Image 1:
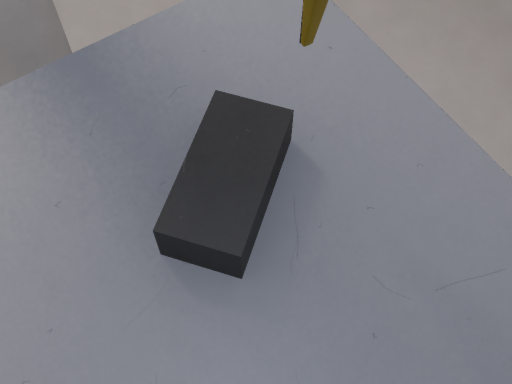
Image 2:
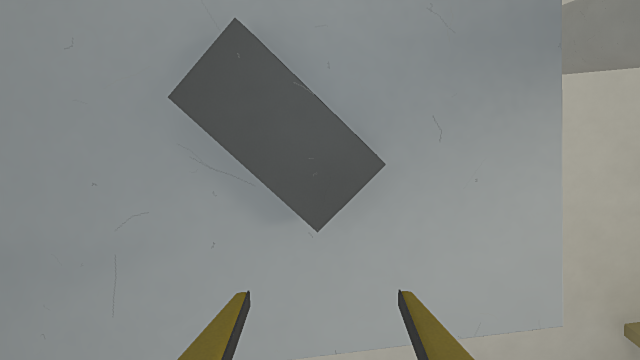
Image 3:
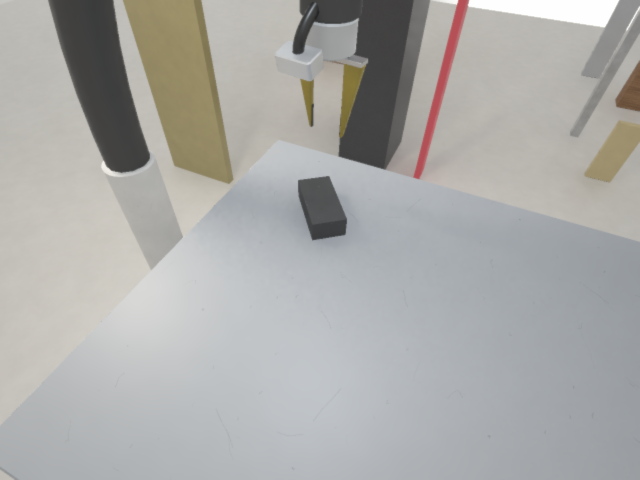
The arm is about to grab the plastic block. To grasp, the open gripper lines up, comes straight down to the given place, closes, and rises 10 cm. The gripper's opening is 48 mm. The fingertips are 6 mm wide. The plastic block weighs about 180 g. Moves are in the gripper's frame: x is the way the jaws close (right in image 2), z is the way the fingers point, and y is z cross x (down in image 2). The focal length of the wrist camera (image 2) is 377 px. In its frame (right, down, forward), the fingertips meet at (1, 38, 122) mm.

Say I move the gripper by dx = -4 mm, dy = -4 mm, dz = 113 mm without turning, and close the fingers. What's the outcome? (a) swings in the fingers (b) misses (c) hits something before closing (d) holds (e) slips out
e

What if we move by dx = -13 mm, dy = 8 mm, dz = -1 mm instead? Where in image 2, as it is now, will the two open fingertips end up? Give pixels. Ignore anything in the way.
(210, 320) and (357, 319)

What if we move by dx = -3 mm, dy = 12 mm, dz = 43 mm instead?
(263, 272) and (371, 271)

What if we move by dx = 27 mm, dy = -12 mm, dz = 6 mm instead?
(333, 256) and (476, 255)

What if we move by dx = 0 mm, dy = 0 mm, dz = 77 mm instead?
(277, 221) and (369, 220)

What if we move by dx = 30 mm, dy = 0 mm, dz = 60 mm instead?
(335, 232) and (435, 231)

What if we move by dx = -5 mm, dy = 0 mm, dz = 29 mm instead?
(250, 260) and (370, 259)
